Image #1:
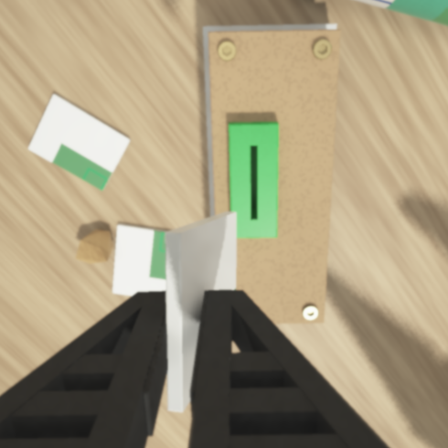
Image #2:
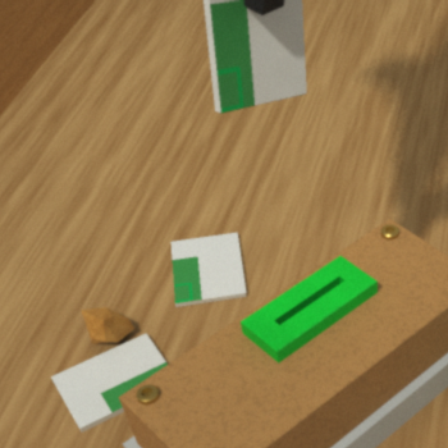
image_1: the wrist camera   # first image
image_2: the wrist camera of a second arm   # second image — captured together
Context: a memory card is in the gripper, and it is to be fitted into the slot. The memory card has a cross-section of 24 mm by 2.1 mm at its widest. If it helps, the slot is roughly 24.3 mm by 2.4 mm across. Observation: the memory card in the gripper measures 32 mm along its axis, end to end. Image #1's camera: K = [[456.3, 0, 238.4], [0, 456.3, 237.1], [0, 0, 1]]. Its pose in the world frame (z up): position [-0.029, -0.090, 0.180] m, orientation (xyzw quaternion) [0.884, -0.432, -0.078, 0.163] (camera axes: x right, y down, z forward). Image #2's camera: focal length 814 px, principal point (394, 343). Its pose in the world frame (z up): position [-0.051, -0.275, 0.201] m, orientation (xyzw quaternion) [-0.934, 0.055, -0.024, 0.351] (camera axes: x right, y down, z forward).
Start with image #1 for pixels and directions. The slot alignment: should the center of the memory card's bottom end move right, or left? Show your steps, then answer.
Leading end at (231, 272), slot at (254, 183)
Gap along the axis ≈ 60.3 mm
Pushed straight in, it lands at (233, 192)
Its miss has a component of 20.5 px left
Scale that way ≈ 3.13 px/mm
Offset = 20.5 / 3.13 = 6.5 mm
=> right
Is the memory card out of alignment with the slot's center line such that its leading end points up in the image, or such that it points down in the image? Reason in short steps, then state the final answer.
Leading end at (231, 272)
30 mm back along its center line: (178, 320)
If it were straight, that would be at (228, 367)
The difference has a component of 41.1 px up in the image
At about 6.35 px/mm, that's 41.1 / 6.35 = 6.5 mm
Its back end leans asin(6.5 / 30) = 13° that way, so its leading end points down in the image
=> down
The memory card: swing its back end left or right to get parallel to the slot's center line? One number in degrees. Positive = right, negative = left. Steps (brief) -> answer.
Leading end at (231, 272)
30 mm back along its center line: (178, 320)
If it were straight, that would be at (228, 367)
The difference has a component of 48.7 px left
At about 7.45 px/mm, that's 48.7 / 7.45 = 6.5 mm
Its back end leans asin(6.5 / 30) = 13° that way, so its leading end points right
=> 13
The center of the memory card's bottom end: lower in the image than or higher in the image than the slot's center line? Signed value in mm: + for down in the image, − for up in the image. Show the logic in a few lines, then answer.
Leading end at (231, 272), slot at (254, 183)
Gap along the axis ≈ 60.3 mm
Pushed straight in, it lands at (233, 192)
Its miss has a component of 8.4 px down in the image
Scale that way ≈ 3.05 px/mm
Offset = 8.4 / 3.05 = 2.8 mm
=> 2.8
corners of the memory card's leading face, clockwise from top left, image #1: (226, 211), (236, 211), (235, 331), (225, 330)
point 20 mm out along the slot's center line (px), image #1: (256, 201)
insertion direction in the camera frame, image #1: [0.00, -0.36, 0.93]
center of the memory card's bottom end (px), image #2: (262, 102)
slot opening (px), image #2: (310, 299)
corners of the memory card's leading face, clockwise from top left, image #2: (215, 112), (300, 92), (306, 94), (221, 113)
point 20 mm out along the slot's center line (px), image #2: (304, 245)
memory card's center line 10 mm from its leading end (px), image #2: (259, 56)
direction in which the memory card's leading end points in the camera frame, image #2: [-0.01, 0.86, 0.51]
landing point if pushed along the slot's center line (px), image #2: (287, 292)
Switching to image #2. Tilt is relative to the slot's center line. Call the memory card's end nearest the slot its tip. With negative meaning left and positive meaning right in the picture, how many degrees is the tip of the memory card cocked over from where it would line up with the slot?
-3°
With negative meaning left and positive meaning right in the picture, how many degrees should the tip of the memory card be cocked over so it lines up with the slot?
3°
